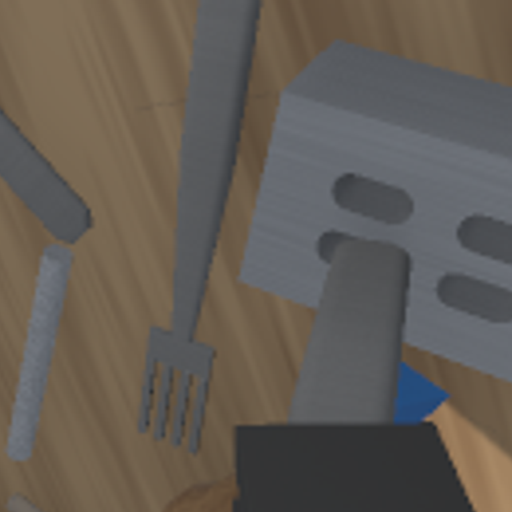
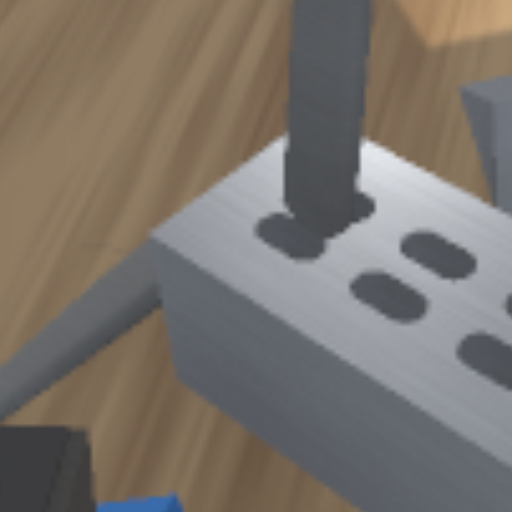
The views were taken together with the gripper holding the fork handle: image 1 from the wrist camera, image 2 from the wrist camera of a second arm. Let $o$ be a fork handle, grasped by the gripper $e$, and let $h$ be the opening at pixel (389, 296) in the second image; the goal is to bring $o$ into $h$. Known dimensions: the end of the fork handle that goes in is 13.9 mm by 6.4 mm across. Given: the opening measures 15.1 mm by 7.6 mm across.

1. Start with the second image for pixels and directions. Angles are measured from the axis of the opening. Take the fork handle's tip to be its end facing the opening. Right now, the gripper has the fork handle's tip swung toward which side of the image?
Left

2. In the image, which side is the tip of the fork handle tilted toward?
Left

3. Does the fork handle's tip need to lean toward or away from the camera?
It needs to lean toward the camera.

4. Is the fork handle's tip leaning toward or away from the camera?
It's leaning away from the camera.

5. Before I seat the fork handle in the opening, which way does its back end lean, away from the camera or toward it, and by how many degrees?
Toward the camera, by 3 degrees.

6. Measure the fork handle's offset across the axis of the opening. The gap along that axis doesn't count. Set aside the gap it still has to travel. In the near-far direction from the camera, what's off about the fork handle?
It's too far from the camera.

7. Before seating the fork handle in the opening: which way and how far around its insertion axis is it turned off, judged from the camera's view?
counterclockwise 9°

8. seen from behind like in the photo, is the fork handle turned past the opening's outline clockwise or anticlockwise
anticlockwise

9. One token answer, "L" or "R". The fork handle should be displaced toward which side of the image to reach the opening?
R

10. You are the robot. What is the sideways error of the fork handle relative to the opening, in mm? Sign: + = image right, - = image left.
-10.9 mm
